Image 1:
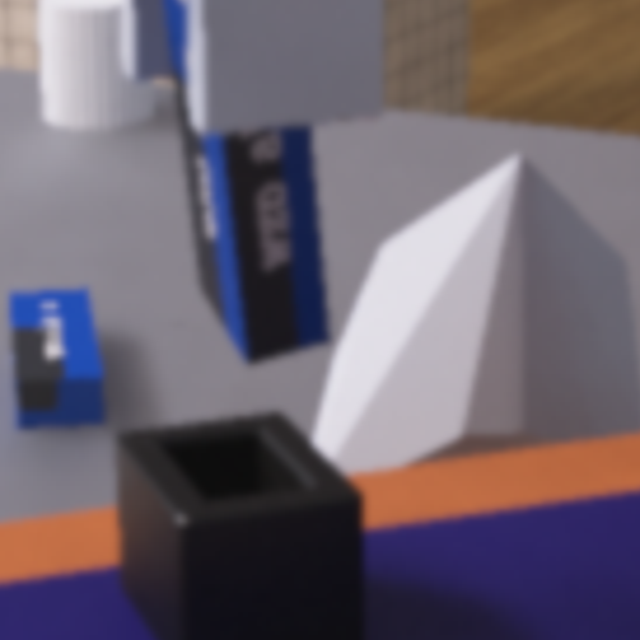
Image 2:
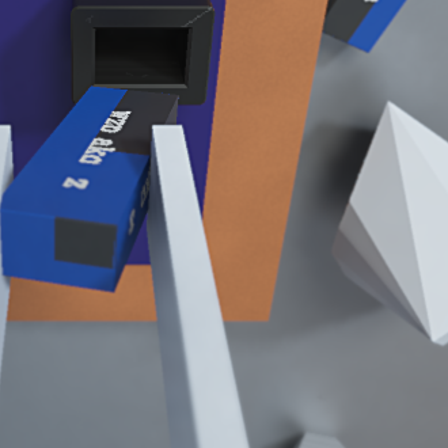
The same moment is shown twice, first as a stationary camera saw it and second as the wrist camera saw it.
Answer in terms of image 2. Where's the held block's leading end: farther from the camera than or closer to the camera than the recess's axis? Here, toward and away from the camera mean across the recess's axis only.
Farther

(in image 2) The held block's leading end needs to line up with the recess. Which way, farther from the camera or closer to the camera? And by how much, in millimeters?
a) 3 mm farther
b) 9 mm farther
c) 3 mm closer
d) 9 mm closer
c

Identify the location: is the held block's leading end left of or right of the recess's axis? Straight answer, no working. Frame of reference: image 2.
Left

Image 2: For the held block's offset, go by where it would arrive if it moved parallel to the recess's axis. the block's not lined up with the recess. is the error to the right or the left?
to the left

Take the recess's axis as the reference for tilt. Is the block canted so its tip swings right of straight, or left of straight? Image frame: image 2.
Right

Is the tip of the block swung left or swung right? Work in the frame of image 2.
It's swung right.

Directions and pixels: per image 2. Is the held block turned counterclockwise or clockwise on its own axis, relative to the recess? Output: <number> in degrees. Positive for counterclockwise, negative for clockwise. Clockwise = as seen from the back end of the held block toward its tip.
0

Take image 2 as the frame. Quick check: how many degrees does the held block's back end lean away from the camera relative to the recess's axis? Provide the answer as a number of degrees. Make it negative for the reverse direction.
-12
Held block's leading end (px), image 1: (264, 316)
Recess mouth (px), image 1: (234, 462)
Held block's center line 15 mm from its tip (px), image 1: (251, 197)
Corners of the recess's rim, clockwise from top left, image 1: (161, 440), (258, 427), (311, 484), (209, 499)
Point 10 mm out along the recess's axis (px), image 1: (232, 375)
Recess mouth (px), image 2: (140, 58)
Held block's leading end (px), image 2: (133, 115)
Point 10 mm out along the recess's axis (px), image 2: (144, 82)
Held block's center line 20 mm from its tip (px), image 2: (107, 157)
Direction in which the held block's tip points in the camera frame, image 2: [0.25, -0.41, 0.88]
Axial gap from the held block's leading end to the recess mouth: 17 mm
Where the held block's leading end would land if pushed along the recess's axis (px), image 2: (128, 72)
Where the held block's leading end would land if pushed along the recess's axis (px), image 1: (267, 466)

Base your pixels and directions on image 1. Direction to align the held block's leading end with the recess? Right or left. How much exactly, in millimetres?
3 mm left
